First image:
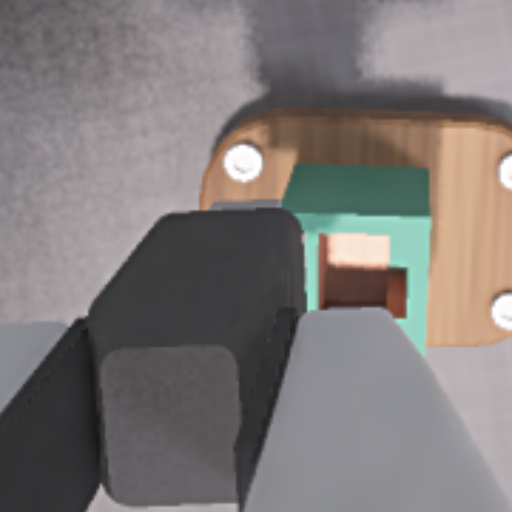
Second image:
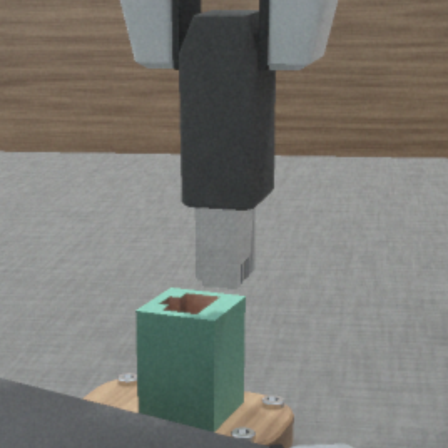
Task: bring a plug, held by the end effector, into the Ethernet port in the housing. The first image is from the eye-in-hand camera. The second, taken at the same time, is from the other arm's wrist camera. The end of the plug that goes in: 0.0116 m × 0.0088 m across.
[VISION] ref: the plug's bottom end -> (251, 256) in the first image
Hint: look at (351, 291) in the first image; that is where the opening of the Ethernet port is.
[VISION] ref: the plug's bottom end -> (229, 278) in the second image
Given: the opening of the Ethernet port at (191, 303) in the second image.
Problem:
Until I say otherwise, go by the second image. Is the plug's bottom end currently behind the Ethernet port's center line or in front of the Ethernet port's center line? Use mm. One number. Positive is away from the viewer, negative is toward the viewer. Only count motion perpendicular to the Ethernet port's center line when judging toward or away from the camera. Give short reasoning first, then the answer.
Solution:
The second image: tip at (229, 278), Ethernet port at (191, 303)
The first image: tip at (251, 256), Ethernet port at (351, 291)
Let g be the gap along the axis, d the offset away from the second image's camera, and s the offset to the right in the second image
s ≈ 7.0 mm
In the second image it looks 4.5 mm out along the axis: 0.95 g + 0.3 d - 0.01 s = 4.5
In the first image it looks -2.1 mm out along the axis: 0.32 g + 0.84 d + 0.44 s = -2.1
Solving: g = 7.7 mm, d = -9.1 mm
Answer: -9.1
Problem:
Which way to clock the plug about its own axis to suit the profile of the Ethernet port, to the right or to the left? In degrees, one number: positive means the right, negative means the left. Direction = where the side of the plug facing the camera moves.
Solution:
-5
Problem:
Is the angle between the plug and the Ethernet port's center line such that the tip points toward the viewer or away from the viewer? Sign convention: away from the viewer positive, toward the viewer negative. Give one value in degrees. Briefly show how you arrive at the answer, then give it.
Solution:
If it were straight, the plug would be seen about 74° from end-on
It's seen about 72° from end-on
Its tail end leans 74 - 72 = 2° toward the viewer, so its tip points away from the viewer
Answer: 2
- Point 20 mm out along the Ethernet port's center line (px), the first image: (342, 360)
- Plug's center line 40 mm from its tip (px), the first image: (188, 393)
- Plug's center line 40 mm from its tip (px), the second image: (228, 53)
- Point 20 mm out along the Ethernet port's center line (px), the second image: (191, 201)
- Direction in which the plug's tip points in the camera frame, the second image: [0.04, 0.93, 0.36]
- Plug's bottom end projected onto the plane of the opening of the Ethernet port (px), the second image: (228, 317)
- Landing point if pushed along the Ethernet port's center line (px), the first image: (259, 235)
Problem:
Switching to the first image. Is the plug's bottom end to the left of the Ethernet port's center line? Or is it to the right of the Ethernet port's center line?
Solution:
Left
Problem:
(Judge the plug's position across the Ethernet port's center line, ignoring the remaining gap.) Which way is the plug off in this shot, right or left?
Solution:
It's off to the left.
